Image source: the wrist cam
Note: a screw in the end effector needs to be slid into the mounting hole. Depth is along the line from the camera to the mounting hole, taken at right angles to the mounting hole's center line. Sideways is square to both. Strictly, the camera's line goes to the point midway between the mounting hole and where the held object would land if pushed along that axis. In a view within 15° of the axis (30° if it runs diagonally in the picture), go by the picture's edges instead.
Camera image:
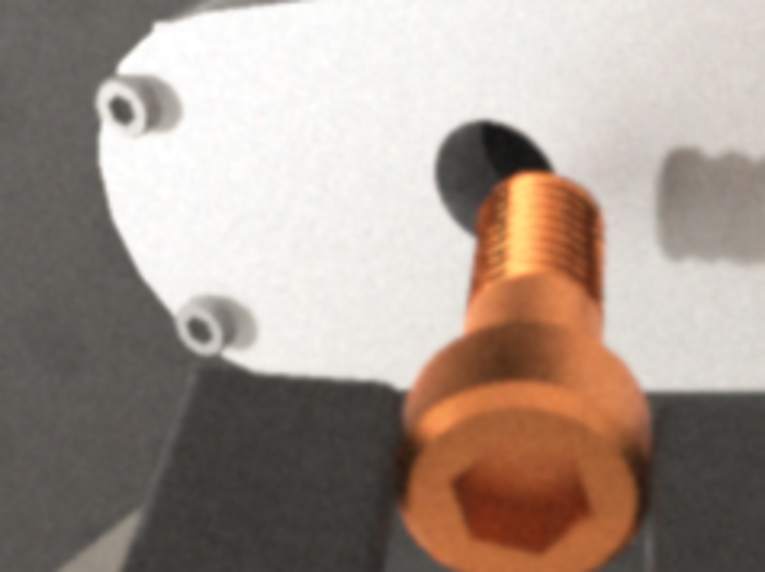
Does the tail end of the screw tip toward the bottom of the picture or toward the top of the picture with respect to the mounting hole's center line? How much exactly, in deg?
down, 18 deg
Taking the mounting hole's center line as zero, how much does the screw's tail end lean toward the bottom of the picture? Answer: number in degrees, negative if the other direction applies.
18
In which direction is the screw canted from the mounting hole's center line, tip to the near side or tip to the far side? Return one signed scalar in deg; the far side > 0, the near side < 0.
14
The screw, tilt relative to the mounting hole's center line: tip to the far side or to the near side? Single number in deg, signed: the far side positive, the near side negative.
14
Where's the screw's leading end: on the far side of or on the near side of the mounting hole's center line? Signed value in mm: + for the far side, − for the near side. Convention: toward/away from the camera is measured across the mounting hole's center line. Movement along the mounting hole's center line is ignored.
-3.2
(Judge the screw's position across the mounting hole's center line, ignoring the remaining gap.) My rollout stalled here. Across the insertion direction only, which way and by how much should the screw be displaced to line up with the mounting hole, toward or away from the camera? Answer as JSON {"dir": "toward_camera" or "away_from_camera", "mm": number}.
{"dir": "away_from_camera", "mm": 3.2}
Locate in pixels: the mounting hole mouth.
(496, 185)
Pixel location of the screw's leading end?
(541, 227)
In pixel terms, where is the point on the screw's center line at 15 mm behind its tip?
(531, 363)
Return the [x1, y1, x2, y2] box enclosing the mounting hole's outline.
[434, 119, 560, 249]
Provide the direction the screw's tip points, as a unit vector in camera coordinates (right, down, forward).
[0.04, -0.54, 0.84]
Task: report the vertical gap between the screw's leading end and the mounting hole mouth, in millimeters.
3.9 mm
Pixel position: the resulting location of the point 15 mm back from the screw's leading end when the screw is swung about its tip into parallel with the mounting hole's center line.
(424, 343)
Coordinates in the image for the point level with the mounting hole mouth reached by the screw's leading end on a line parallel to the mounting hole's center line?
(567, 201)
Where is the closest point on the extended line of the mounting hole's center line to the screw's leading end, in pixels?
(468, 210)
